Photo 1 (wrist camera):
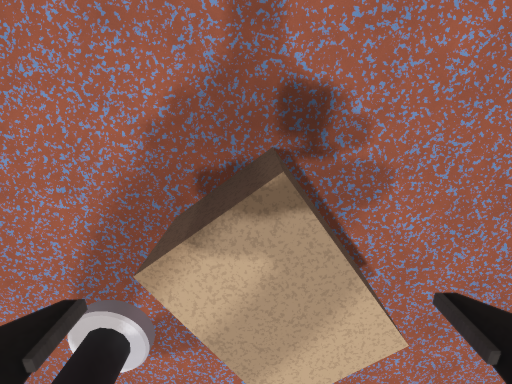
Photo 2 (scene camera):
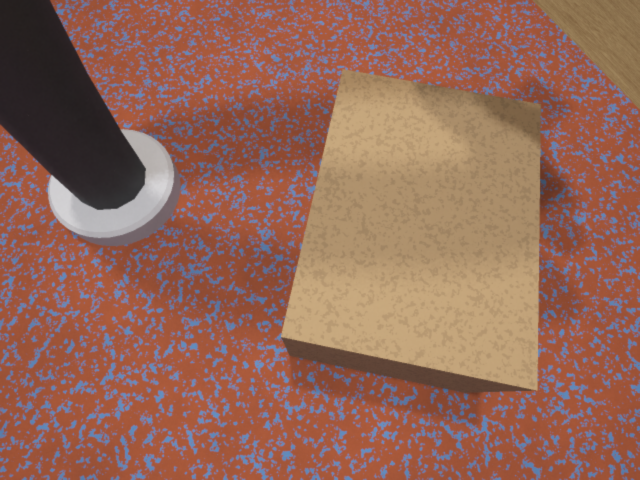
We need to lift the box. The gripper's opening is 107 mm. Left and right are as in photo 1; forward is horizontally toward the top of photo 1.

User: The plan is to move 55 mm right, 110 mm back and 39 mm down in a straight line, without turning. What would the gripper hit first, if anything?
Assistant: Nothing
